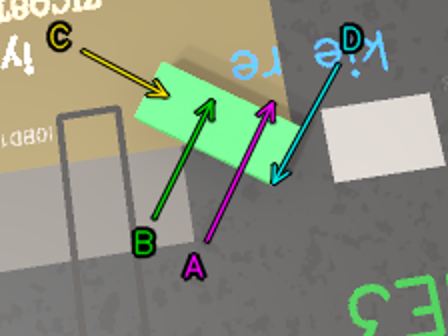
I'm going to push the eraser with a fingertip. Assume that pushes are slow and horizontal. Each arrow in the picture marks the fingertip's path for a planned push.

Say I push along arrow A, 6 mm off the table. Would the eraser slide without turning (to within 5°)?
No.
